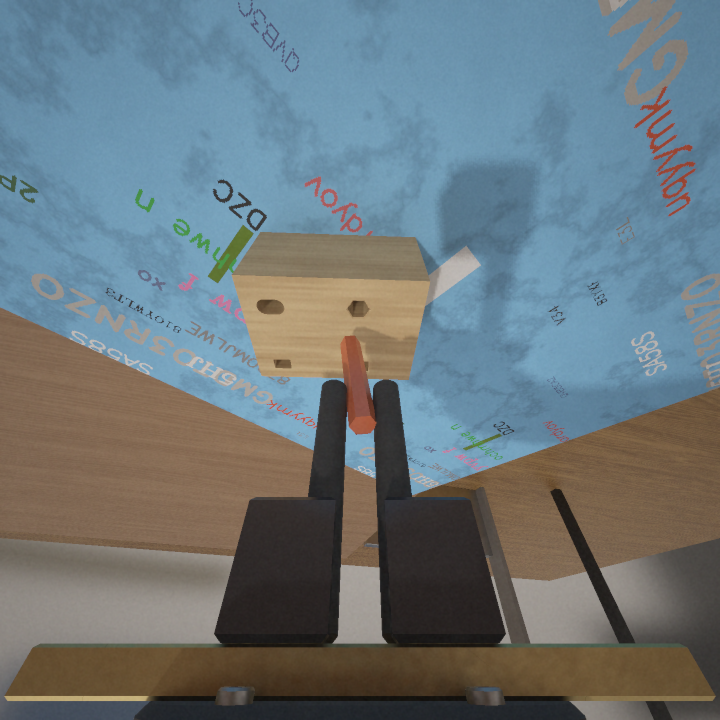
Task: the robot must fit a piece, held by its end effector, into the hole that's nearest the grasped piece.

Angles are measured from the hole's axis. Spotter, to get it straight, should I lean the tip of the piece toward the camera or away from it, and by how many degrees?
Toward the camera, 10°
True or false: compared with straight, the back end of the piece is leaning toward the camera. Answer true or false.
true
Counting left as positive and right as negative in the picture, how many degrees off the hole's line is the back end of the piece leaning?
-6°
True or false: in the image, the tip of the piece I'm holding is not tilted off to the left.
False
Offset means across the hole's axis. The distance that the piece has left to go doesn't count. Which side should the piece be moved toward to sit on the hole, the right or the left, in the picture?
right
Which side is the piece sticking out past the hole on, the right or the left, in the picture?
left
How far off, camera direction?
7.9 mm too far from the camera.
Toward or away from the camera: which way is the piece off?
Away from the camera
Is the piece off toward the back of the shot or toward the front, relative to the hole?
Toward the back
